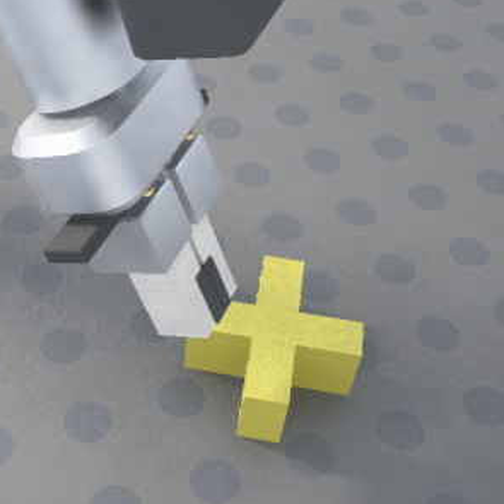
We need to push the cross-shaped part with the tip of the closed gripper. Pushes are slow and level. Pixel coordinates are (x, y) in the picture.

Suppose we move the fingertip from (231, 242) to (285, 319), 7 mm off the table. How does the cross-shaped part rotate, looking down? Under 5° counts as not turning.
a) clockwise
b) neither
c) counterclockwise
a
